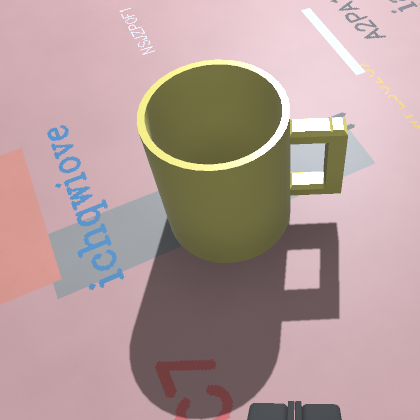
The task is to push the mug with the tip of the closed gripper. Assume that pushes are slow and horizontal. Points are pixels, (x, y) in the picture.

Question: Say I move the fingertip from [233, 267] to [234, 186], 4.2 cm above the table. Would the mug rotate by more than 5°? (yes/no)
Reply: no
